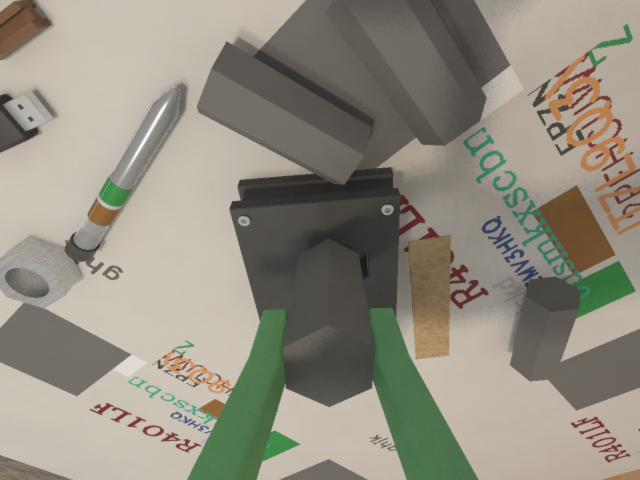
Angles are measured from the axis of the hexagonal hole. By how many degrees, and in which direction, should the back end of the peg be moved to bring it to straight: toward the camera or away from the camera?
14°, away from the camera
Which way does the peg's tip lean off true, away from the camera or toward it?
Away
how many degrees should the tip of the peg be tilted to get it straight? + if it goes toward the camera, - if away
+14°
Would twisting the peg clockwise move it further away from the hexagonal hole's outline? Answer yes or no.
Yes
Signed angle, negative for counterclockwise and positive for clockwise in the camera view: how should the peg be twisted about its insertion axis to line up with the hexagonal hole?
-4°
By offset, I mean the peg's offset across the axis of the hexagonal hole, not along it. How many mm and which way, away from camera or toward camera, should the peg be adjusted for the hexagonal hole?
8.2 mm away from the camera.
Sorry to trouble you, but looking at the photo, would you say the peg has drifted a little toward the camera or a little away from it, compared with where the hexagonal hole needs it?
toward
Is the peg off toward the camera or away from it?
toward
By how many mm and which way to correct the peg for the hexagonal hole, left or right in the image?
5.3 mm right
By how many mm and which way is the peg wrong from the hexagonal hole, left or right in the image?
5.3 mm left
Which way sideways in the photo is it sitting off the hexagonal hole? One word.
left
